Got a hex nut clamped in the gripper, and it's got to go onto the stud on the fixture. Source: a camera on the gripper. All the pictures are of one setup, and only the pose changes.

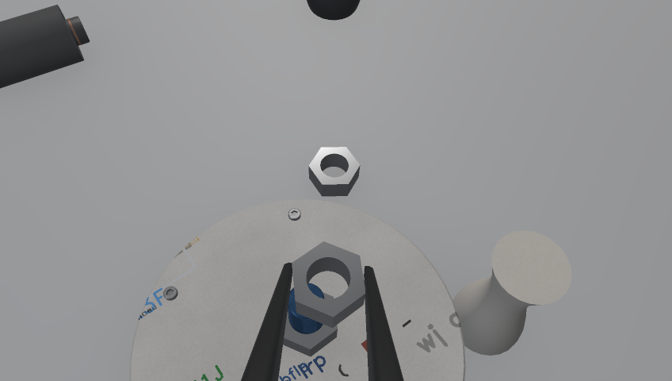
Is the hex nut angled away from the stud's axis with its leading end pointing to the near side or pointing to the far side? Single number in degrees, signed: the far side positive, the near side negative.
0

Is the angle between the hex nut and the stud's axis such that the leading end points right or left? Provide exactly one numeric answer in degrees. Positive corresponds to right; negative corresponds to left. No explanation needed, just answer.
0
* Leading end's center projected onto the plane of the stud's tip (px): (327, 302)
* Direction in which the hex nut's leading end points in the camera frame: [-0.03, 0.52, 0.86]

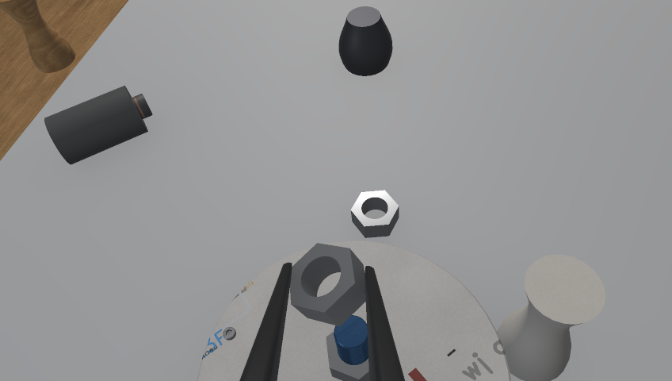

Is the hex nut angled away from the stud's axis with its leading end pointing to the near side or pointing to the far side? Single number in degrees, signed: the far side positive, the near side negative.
-4

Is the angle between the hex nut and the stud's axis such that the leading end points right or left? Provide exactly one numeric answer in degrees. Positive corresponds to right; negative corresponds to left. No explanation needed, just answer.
19
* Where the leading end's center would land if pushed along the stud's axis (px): (344, 329)
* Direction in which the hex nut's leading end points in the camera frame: [0.42, 0.56, 0.72]

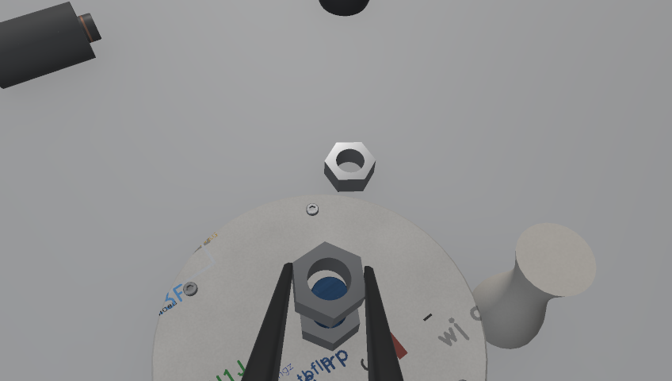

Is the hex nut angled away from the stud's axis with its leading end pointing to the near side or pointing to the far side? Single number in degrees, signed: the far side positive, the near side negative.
2

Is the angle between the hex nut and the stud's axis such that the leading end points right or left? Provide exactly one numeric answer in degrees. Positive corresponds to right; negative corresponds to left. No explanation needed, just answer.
-4
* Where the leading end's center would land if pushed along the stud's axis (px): (325, 299)
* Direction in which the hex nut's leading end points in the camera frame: [-0.10, 0.48, 0.87]
